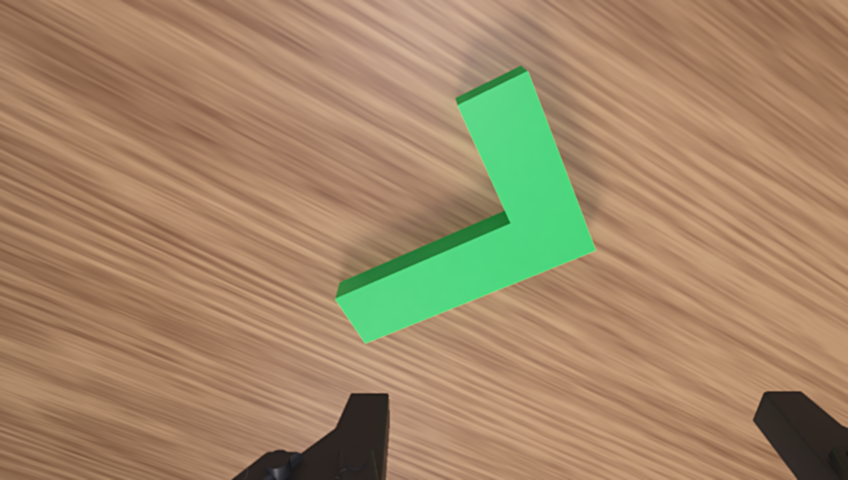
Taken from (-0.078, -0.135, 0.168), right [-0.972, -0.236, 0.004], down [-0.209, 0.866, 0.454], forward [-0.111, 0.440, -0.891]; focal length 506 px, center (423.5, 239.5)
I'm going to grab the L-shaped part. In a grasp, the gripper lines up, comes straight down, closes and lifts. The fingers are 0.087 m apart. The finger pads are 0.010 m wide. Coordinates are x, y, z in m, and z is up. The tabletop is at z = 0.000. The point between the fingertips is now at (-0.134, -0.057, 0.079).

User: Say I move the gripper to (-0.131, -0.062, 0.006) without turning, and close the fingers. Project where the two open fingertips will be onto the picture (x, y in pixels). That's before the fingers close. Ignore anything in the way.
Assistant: (395, 243) and (636, 242)

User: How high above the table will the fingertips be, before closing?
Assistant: 0.006 m

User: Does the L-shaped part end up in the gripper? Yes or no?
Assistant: Yes

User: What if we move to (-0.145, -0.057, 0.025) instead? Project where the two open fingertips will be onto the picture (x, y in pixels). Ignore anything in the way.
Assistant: (432, 292) and (692, 291)

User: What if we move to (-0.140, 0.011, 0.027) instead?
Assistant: (376, 435) and (600, 434)

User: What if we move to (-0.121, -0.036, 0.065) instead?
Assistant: (332, 414) and (645, 412)

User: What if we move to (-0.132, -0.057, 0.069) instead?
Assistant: (383, 374) and (724, 373)

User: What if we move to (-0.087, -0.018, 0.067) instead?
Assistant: (200, 445) and (509, 443)

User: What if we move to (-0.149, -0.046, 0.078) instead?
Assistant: (439, 446) and (784, 444)

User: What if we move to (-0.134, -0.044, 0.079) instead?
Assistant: (379, 444) and (731, 443)
